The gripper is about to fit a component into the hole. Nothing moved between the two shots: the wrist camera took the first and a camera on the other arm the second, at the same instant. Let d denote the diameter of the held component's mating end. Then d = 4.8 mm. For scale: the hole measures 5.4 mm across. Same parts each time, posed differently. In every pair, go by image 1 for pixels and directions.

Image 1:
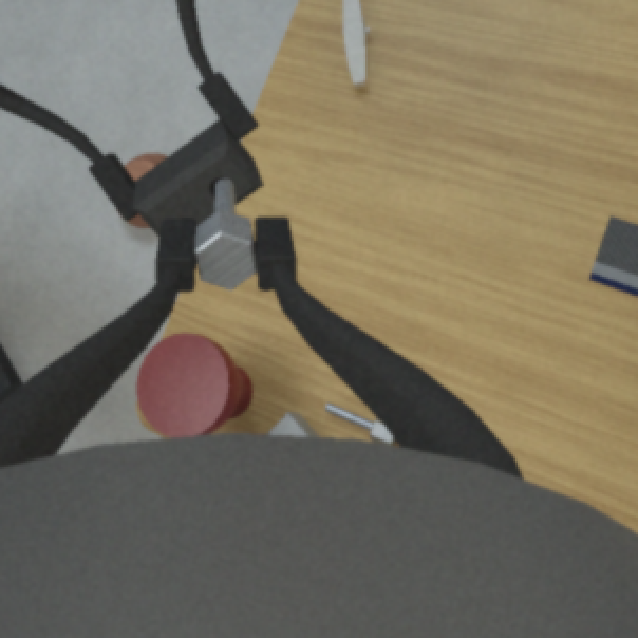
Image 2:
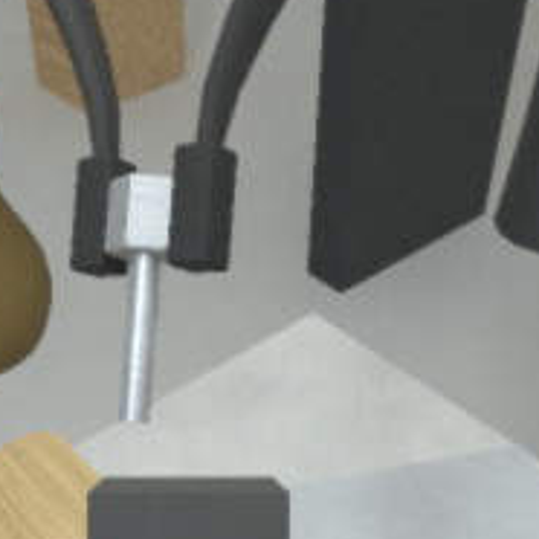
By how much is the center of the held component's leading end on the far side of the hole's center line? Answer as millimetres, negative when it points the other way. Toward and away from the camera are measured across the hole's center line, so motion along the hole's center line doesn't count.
-3.4
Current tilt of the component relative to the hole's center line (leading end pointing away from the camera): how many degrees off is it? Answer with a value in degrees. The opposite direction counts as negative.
-0.7
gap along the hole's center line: 8.4 mm

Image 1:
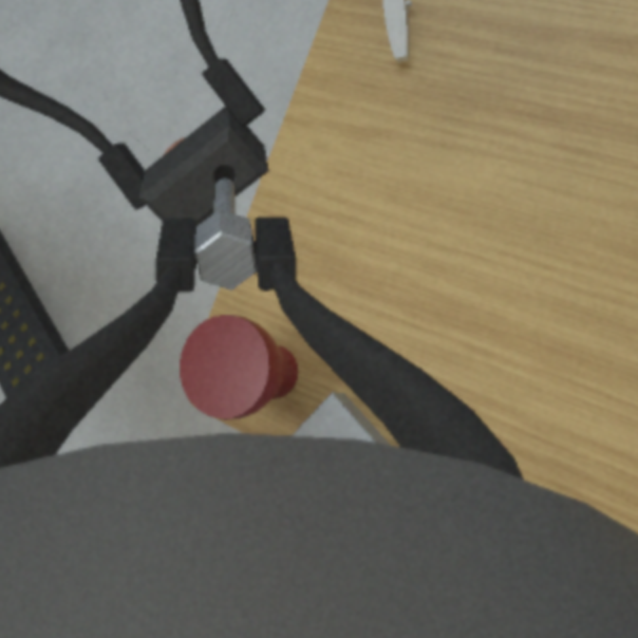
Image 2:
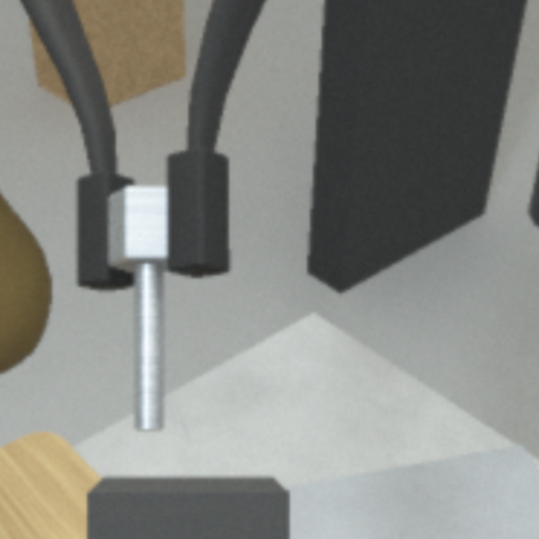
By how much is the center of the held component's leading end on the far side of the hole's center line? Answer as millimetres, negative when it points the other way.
0.0
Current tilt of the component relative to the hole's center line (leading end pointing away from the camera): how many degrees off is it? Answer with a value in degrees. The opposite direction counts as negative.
0.0
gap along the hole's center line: 7.5 mm

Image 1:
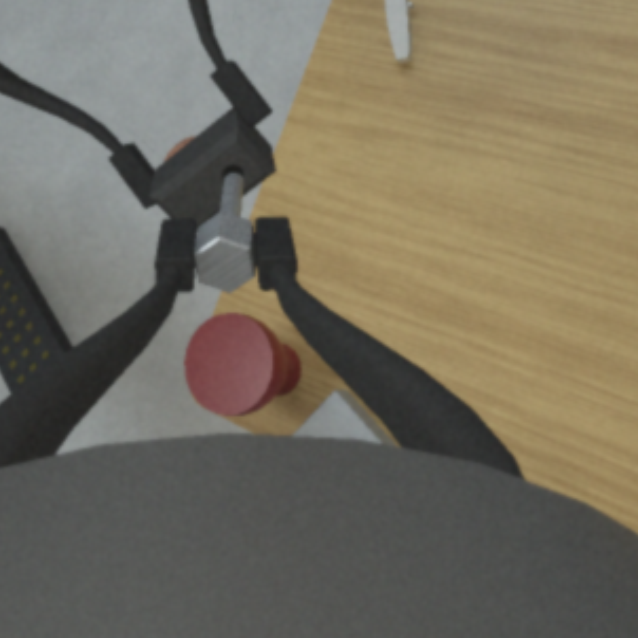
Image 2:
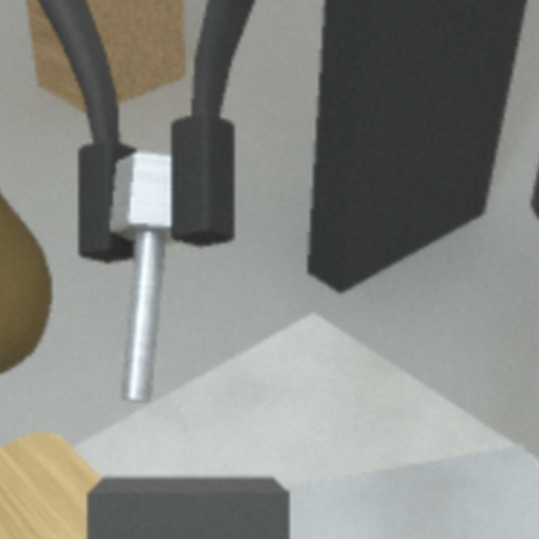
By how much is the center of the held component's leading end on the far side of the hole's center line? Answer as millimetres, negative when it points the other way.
-3.2
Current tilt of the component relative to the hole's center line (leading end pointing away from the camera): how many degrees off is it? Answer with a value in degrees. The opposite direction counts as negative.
-3.5
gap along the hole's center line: 11.9 mm
